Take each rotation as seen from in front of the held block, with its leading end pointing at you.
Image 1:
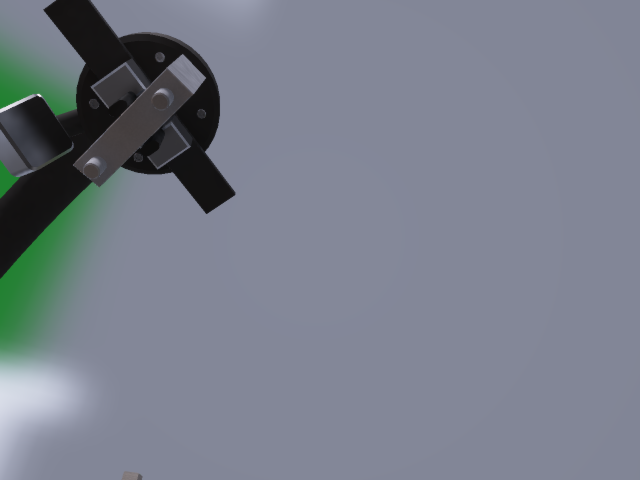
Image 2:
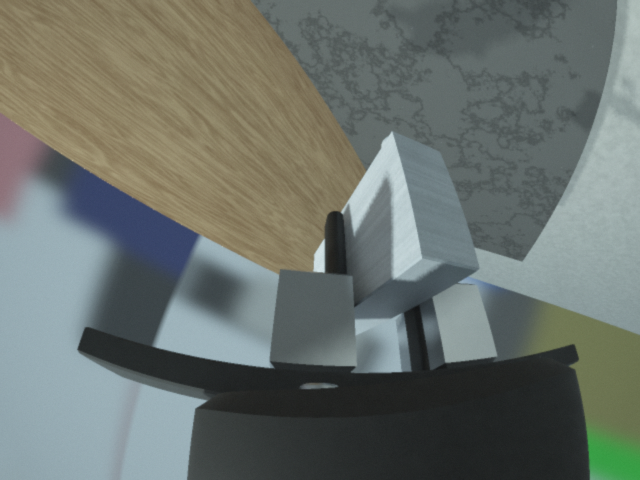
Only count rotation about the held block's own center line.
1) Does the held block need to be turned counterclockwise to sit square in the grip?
no
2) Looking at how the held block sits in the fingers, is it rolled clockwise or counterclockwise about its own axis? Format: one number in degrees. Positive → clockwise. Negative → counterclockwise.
-10
